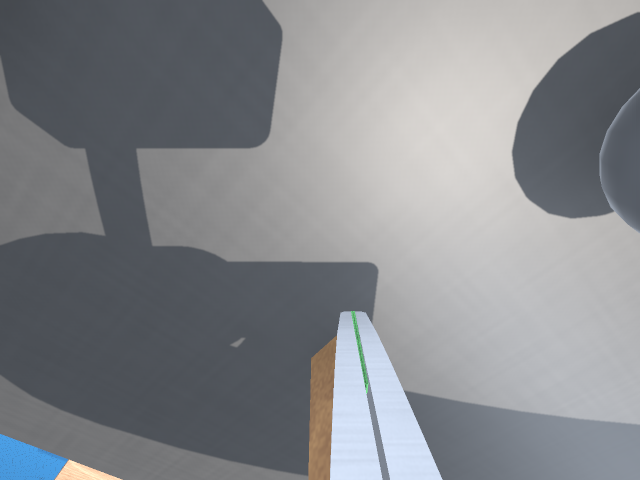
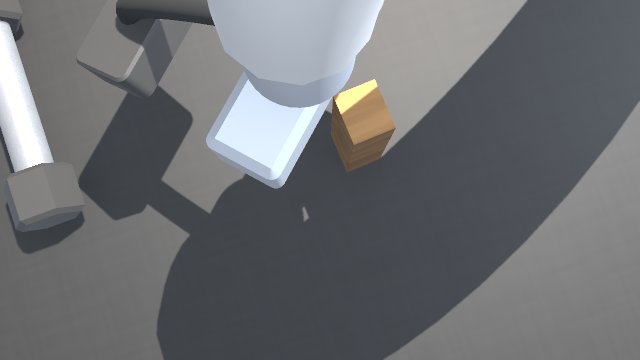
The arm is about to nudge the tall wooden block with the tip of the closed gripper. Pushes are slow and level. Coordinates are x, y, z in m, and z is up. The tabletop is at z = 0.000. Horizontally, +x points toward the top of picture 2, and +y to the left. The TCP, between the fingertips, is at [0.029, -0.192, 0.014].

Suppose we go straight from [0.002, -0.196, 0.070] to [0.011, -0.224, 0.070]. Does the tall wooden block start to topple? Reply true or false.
true
